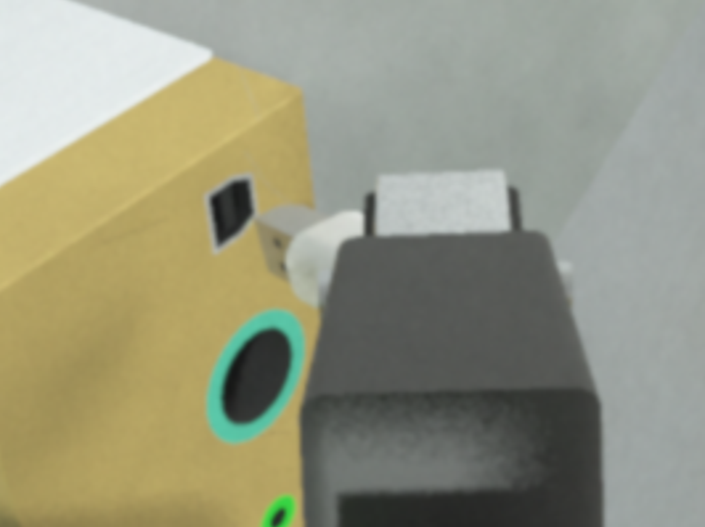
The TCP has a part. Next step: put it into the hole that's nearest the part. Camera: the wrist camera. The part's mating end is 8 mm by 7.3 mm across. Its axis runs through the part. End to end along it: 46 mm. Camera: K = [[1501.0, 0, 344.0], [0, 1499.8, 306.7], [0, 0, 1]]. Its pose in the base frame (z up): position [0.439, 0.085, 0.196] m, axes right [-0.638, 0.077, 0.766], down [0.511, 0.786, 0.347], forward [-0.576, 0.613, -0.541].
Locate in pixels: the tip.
(283, 233)
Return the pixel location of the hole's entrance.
(232, 209)
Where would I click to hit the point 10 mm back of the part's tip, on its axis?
(321, 252)
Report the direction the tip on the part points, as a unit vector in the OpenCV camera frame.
[-0.52, -0.27, 0.81]
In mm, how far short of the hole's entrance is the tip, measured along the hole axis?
12 mm
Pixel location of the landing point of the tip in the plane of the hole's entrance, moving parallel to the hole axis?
(215, 204)
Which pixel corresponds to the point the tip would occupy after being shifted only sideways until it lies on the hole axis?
(299, 238)
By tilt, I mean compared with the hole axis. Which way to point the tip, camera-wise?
Toward the camera.
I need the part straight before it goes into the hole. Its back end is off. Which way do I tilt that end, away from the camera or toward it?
Away from the camera.
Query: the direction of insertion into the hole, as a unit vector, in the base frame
[0.00, 0.00, -1.00]
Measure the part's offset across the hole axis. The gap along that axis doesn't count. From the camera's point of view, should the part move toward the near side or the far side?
Toward the far side.
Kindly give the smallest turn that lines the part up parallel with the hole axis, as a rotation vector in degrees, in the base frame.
[-14, -16, 0]
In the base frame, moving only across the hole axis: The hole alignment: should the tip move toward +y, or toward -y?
+y
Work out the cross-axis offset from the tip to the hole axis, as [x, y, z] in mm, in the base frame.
[-3.0, 2.5, 0.0]
